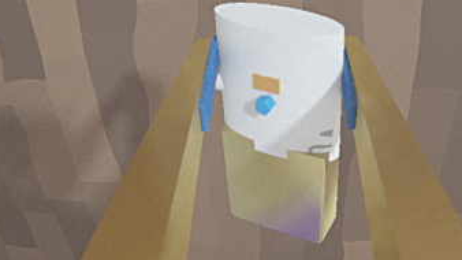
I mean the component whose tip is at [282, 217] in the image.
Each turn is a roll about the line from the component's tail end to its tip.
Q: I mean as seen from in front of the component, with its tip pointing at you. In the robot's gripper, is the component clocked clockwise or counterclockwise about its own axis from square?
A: counterclockwise

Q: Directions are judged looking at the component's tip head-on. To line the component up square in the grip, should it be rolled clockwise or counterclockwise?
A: clockwise
